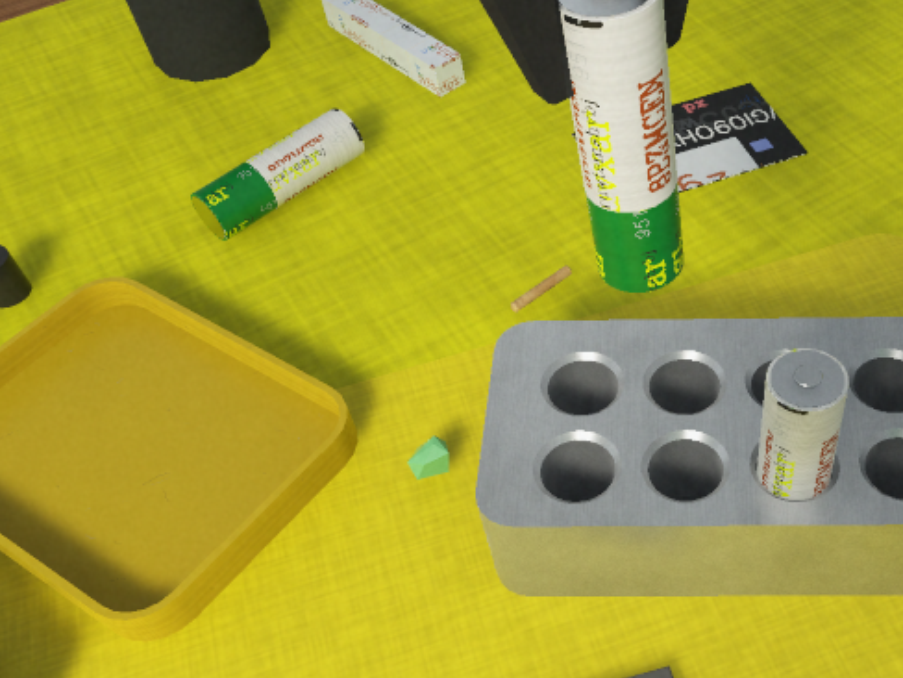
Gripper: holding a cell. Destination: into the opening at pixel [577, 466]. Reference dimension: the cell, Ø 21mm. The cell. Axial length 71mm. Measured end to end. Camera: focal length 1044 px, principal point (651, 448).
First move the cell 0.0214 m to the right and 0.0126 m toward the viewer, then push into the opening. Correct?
No. That move goes the wrong way. Tilt the cell's top 3 degrees to the right, pivoting on its tip. Shift the cell 0.0214 m to the left and 0.0126 m toward the viewer. Then push it straight in.
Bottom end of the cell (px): (640, 263)
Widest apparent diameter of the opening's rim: 76 px
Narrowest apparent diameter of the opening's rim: 61 px
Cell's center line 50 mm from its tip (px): (618, 81)
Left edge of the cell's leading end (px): (598, 269)
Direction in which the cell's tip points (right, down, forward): [0.08, 0.61, 0.79]
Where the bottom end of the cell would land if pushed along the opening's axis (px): (648, 424)
